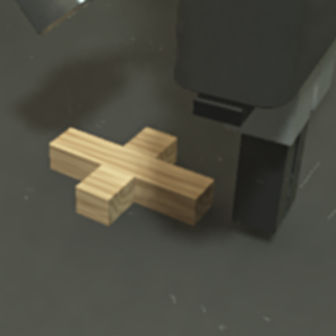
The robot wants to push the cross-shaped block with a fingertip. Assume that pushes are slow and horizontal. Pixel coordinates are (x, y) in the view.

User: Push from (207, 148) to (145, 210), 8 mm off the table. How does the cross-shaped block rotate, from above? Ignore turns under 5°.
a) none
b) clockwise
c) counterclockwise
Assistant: b
